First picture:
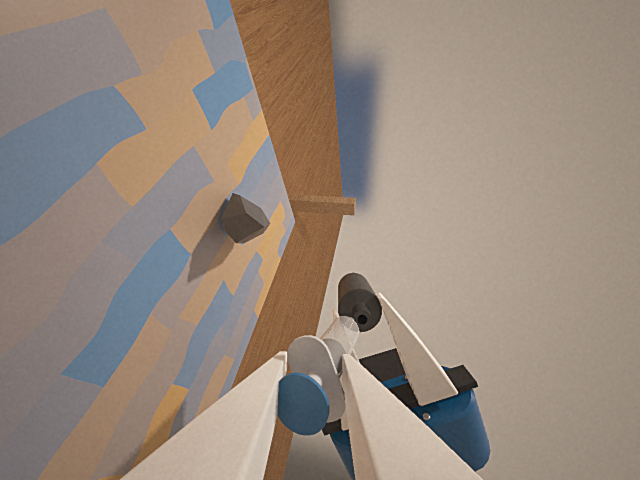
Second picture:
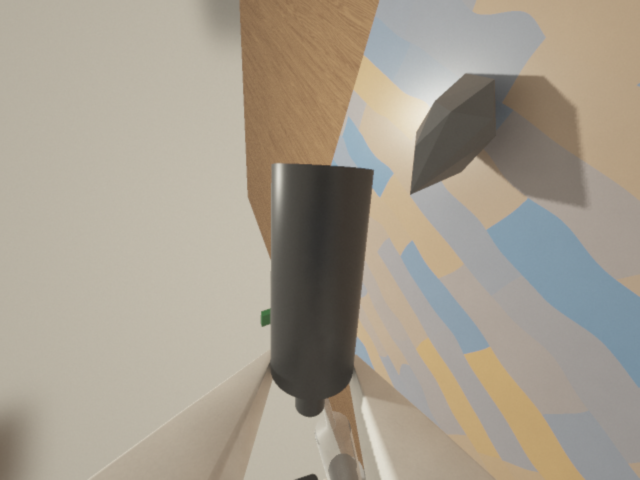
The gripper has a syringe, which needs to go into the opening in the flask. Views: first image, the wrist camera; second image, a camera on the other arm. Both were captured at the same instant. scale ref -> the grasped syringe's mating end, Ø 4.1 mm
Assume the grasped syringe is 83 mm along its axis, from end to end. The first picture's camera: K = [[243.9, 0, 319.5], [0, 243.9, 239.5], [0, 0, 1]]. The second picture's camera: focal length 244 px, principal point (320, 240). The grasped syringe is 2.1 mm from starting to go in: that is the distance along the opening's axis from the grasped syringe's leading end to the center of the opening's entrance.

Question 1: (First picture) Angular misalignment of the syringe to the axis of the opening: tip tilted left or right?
Right
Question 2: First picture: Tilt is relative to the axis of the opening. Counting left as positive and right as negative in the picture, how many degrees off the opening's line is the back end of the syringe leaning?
15°
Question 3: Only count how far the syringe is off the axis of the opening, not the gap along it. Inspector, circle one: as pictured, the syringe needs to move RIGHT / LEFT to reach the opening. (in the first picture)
Right
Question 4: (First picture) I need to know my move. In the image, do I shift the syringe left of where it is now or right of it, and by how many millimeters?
Right of it, 7 mm
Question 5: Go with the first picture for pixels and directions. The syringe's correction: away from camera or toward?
Away from the camera.
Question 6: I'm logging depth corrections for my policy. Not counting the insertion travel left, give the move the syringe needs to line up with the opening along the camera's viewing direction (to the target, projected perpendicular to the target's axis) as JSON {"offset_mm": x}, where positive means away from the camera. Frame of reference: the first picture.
{"offset_mm": 2}
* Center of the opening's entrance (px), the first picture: (362, 319)
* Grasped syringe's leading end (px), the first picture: (351, 320)
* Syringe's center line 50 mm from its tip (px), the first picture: (328, 356)
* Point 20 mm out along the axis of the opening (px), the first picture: (365, 331)
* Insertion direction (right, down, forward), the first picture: [0.08, -0.02, 1.00]
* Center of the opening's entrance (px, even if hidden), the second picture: (309, 403)
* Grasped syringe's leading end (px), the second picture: (325, 401)
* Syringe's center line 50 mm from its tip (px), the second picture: (343, 474)
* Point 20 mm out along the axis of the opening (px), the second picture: (307, 440)
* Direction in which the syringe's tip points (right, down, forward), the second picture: [-0.19, -0.93, -0.32]
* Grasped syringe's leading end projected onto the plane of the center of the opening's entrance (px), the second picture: (325, 397)
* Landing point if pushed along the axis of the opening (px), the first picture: (351, 318)
